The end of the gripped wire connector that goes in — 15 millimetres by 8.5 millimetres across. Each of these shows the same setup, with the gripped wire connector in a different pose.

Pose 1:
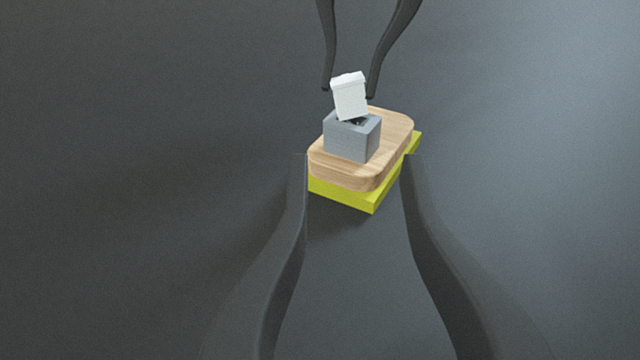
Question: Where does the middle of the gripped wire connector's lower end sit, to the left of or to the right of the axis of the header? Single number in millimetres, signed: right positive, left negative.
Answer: 0

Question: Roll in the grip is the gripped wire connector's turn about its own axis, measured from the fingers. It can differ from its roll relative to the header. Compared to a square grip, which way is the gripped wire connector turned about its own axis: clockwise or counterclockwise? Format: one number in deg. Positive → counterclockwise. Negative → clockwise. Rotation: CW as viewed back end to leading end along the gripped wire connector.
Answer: 15

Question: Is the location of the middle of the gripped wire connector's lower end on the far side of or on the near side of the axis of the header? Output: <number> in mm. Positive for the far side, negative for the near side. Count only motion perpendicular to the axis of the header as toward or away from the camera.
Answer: 2

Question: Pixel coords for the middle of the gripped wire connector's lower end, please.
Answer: [352, 114]

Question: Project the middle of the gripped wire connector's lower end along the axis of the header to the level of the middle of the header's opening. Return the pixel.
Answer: [352, 117]

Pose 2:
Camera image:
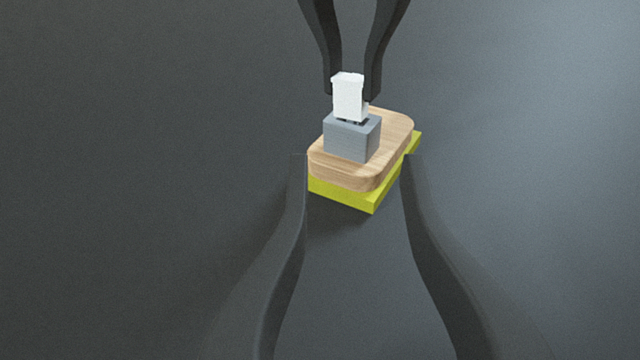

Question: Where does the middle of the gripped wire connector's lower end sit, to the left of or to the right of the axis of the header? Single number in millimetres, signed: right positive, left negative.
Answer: -1

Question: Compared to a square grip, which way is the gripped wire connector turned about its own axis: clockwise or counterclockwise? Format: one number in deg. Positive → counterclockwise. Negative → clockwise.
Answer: 0

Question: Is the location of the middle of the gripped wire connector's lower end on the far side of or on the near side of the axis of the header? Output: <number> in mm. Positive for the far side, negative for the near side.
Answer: -5

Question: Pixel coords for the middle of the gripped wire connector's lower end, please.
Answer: [350, 115]

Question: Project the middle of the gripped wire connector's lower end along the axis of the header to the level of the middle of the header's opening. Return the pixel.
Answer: [350, 124]

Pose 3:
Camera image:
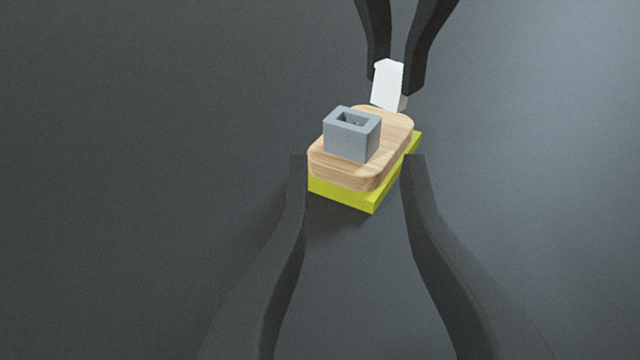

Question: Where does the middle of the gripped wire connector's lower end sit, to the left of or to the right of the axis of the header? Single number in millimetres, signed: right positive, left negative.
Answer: 17

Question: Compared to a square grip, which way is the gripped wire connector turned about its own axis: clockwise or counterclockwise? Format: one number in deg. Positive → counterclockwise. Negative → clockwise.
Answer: 6

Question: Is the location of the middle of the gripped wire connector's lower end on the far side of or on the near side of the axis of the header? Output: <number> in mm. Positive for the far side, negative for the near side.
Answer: -5

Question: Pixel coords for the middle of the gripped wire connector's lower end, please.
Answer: [387, 105]

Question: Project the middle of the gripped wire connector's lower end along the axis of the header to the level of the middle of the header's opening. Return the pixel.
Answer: [385, 126]

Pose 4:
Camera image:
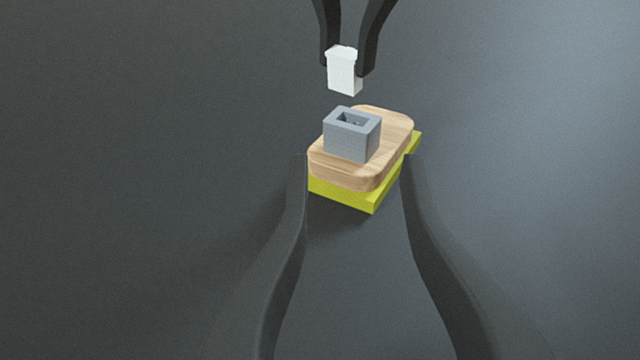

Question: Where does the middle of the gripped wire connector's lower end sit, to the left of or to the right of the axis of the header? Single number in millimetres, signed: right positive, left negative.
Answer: -4

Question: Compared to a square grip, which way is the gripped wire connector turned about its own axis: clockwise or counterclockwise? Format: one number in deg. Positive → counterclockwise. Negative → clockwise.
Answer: 0

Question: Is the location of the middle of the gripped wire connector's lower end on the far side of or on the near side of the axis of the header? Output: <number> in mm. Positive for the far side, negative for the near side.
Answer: 7

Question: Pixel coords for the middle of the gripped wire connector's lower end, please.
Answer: [345, 88]

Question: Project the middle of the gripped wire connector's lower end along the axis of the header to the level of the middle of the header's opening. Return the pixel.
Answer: [344, 112]

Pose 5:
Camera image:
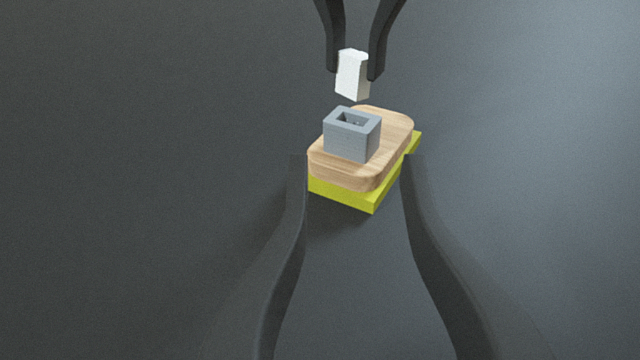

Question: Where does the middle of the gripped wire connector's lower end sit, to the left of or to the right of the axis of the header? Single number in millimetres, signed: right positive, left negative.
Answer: -1

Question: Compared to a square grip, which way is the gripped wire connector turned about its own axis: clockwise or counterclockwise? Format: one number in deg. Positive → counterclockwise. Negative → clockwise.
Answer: -21

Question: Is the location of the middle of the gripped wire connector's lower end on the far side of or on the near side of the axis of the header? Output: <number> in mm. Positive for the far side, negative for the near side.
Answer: -2

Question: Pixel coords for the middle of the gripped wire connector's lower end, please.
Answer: [351, 95]

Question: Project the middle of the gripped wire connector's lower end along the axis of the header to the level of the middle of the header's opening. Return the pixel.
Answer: [350, 120]
